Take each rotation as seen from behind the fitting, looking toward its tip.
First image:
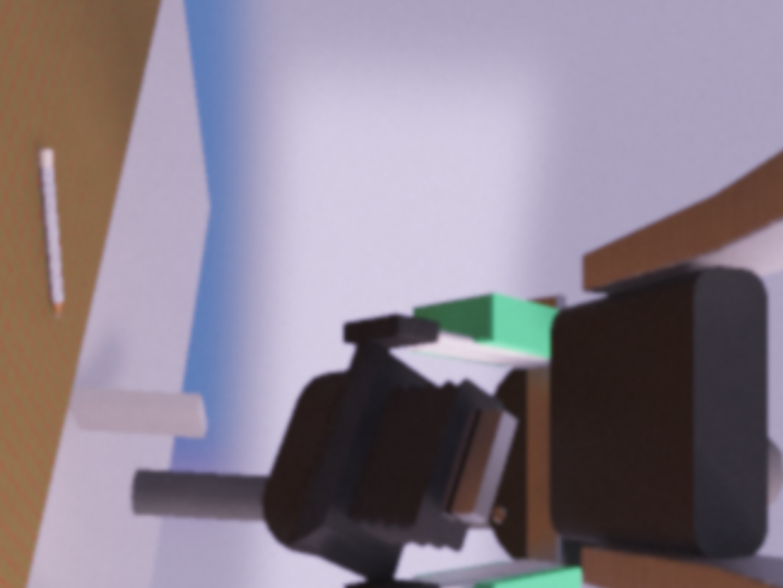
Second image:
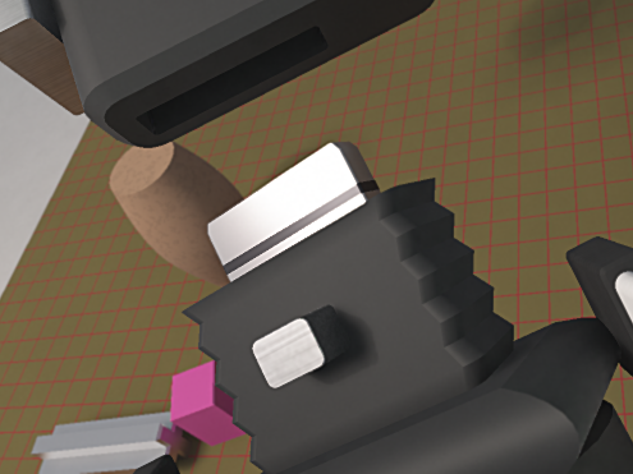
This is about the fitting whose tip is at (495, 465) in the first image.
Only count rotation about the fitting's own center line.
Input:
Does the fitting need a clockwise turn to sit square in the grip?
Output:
Yes
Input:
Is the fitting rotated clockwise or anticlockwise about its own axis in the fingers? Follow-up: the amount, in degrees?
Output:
Anticlockwise, 23°
